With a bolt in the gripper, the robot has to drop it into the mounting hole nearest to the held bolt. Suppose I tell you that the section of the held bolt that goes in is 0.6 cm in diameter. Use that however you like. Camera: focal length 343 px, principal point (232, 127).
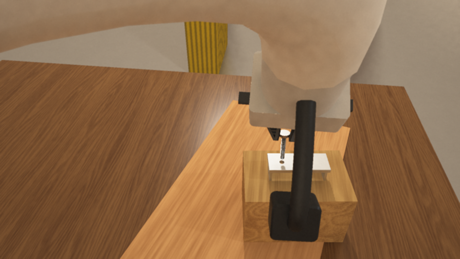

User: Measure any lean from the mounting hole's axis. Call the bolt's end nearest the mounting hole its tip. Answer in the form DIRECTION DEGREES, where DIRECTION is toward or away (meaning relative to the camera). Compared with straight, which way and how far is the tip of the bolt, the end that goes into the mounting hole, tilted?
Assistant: toward 9
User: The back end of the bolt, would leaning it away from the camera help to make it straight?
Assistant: No
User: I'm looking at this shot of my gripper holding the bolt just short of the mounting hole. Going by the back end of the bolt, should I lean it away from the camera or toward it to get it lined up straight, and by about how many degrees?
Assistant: Toward the camera, 9°
